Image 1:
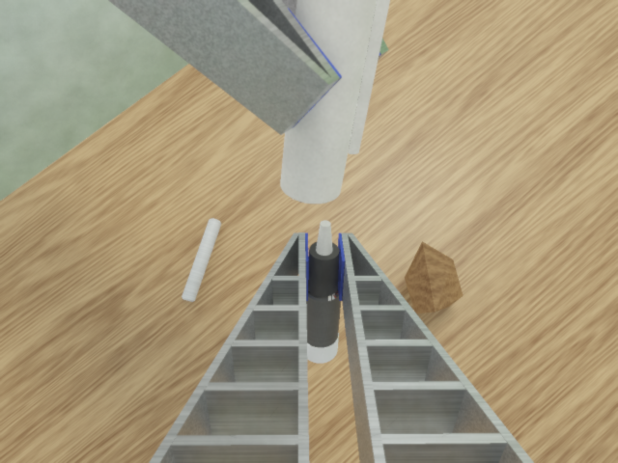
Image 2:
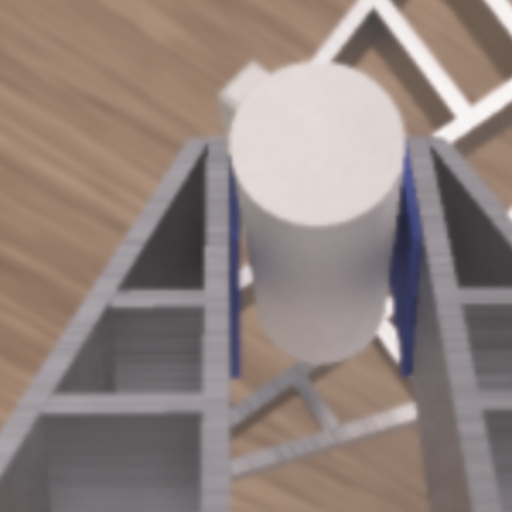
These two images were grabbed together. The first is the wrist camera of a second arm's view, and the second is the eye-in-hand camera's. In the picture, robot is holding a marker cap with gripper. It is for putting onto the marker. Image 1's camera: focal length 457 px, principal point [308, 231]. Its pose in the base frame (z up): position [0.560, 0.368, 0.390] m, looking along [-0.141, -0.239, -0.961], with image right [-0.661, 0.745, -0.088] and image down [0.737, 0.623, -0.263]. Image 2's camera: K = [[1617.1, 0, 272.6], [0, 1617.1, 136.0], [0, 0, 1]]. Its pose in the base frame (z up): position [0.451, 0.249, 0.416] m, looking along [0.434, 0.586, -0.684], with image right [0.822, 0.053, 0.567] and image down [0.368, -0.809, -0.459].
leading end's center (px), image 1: [310, 187]
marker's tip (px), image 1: [325, 223]
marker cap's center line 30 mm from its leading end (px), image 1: [328, 55]
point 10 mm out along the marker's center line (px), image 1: [326, 195]
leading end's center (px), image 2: [321, 300]
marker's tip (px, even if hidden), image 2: [159, 389]
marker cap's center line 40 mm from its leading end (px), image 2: [318, 174]
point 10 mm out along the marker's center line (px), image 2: [156, 377]
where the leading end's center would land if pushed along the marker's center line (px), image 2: [310, 338]
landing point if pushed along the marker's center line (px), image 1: [308, 266]
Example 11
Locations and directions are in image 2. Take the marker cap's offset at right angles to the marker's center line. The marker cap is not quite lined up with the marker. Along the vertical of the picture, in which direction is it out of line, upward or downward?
Upward
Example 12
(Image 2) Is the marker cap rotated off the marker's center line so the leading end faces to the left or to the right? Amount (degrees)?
right, 3°
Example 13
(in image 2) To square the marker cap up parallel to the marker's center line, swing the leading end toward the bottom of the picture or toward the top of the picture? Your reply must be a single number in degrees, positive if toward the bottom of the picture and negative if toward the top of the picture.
-5
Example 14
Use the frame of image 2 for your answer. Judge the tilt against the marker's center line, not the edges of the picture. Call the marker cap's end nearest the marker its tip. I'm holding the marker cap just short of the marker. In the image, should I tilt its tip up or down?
Up
